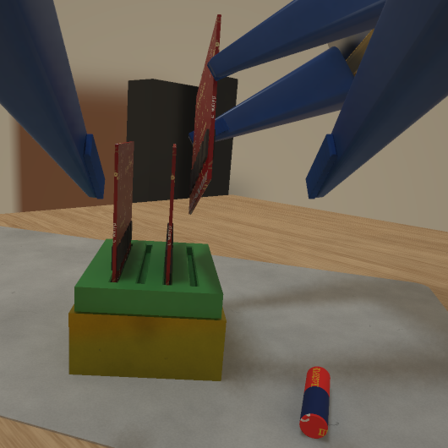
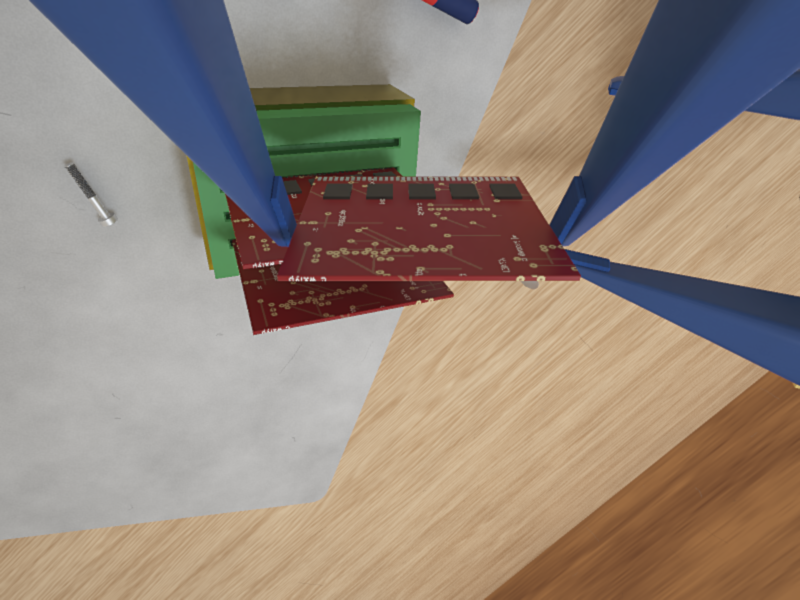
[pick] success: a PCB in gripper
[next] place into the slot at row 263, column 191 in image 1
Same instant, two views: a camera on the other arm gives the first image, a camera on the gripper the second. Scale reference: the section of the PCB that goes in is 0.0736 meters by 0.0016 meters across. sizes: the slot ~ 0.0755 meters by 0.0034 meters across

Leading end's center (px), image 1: x=197, y=200
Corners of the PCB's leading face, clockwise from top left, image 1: x=206, y=180, x=210, y=180, x=191, y=214, x=188, y=213
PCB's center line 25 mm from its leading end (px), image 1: x=201, y=149
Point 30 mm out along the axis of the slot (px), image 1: x=194, y=210
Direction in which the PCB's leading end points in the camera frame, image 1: [-0.07, 0.99, -0.13]
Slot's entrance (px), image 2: x=313, y=148
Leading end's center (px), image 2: x=417, y=178
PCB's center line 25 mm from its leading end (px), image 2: x=420, y=205
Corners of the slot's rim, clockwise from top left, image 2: x=215, y=151, x=399, y=138, x=399, y=146, x=216, y=160
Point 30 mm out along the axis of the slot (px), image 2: x=332, y=175
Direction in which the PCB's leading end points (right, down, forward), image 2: [0.00, -0.55, 0.84]
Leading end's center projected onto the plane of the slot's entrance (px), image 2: x=380, y=145
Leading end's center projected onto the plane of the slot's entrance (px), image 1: x=192, y=279
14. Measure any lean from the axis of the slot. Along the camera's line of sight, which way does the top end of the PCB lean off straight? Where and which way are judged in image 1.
Away from the camera
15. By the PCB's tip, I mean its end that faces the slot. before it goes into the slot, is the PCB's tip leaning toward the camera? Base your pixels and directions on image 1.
yes
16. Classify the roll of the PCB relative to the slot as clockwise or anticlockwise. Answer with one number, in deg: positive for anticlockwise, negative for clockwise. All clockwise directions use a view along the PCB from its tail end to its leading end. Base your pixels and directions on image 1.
+2.5
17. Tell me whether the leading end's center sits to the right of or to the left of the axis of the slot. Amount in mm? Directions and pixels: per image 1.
1.3 mm right
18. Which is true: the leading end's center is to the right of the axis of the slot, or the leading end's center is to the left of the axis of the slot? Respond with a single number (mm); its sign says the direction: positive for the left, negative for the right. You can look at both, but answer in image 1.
-1.3
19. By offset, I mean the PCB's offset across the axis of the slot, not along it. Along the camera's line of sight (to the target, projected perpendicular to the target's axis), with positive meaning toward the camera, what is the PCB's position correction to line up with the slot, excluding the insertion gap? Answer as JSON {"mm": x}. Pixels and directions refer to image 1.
{"mm": -28.9}
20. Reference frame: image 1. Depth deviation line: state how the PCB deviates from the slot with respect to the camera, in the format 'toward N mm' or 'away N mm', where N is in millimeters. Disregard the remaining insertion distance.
toward 28.9 mm
